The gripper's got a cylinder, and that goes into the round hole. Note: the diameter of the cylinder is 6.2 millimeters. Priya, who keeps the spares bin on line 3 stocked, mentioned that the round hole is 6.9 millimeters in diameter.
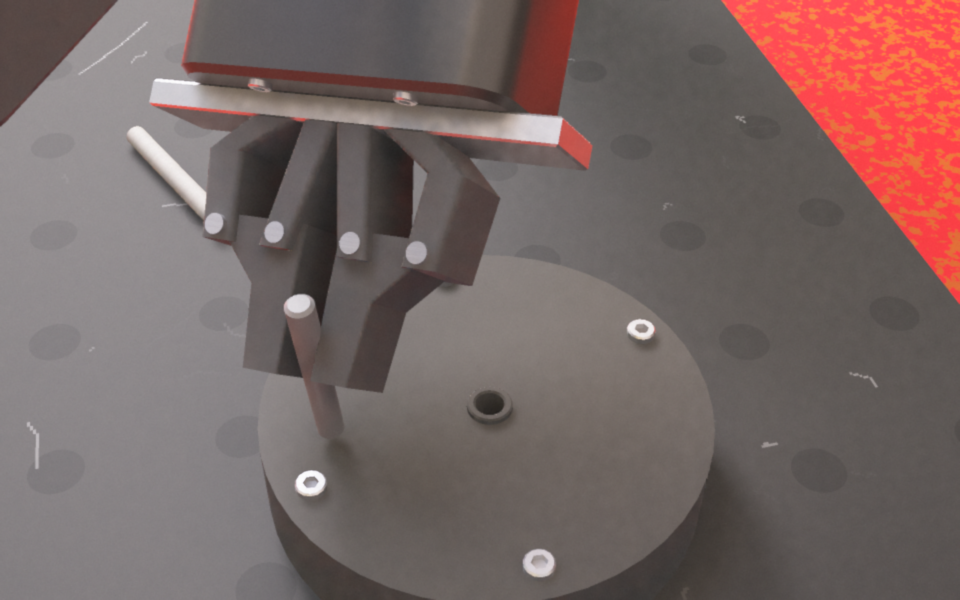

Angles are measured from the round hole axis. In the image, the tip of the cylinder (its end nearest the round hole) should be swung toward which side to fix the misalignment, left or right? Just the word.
left
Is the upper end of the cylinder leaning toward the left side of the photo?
Yes
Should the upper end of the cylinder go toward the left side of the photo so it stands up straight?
No
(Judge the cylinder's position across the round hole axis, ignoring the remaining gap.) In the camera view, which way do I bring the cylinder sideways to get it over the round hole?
To the right
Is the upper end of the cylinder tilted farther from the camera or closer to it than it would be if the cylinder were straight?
closer
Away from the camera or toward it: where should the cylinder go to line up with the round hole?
Away from it
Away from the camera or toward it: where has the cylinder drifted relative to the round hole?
Toward it
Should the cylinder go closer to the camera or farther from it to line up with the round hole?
Farther
